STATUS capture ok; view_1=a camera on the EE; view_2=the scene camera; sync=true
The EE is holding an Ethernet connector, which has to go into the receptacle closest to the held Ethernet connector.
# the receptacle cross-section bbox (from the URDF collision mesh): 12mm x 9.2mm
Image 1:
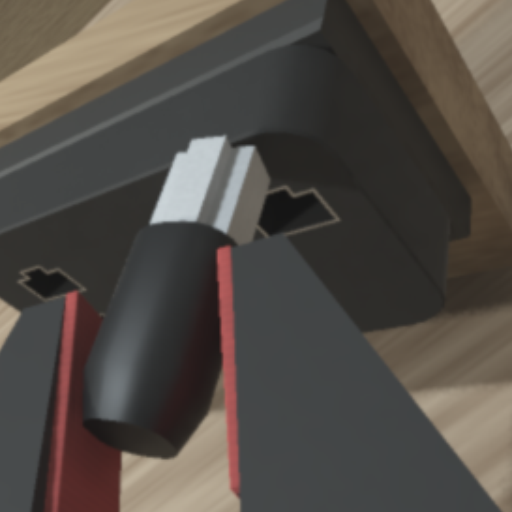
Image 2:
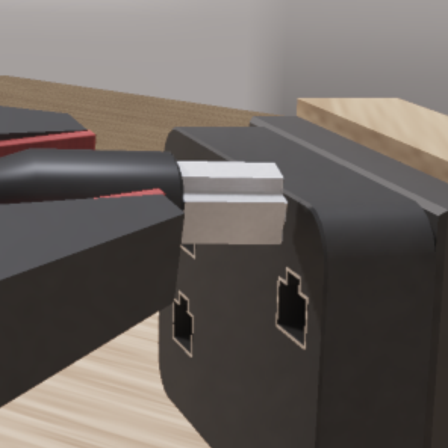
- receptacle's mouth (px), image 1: (290, 215)
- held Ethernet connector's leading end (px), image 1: (224, 165)
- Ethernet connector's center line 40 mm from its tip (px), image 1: (132, 430)
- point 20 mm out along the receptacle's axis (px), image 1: (268, 327)
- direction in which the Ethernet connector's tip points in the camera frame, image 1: [0.29, -0.84, 0.45]
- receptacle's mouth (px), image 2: (291, 312)
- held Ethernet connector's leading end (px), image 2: (275, 205)
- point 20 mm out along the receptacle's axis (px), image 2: (159, 318)
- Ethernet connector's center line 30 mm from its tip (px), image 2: (66, 202)
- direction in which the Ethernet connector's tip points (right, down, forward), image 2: [0.96, 0.00, 0.27]
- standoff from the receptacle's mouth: 3.3 mm
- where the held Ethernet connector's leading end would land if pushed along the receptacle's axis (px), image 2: (296, 204)
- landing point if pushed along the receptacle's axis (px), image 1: (228, 147)

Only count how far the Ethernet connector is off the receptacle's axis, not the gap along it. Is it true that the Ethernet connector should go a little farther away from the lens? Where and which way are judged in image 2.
Yes

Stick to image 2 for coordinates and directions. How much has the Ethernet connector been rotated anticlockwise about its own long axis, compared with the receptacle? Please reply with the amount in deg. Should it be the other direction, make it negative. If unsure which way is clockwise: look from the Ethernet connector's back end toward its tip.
-15

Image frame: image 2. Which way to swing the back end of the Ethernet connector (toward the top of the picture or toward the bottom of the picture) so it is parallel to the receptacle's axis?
down

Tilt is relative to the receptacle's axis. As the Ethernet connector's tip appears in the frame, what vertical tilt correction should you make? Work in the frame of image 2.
Tip tilted up

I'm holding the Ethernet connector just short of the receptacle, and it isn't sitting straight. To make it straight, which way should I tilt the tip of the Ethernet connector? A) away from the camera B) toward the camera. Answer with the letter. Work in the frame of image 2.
A

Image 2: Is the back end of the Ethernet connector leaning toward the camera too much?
No

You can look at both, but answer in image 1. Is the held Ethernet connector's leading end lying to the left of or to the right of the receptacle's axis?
left
